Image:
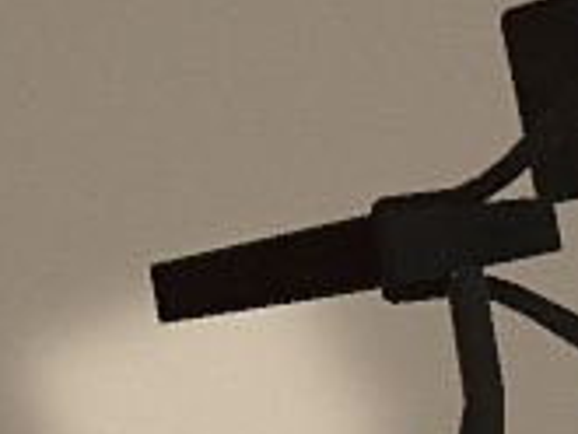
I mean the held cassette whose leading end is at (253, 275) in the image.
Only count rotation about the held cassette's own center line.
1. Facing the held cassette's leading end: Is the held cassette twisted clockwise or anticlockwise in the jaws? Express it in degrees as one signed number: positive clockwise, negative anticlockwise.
-4
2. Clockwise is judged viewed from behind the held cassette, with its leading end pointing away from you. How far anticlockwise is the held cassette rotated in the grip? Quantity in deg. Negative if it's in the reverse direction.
-4
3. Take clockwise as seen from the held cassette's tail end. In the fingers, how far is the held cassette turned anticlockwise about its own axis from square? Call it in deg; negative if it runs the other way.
-4
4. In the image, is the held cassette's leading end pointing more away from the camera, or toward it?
toward
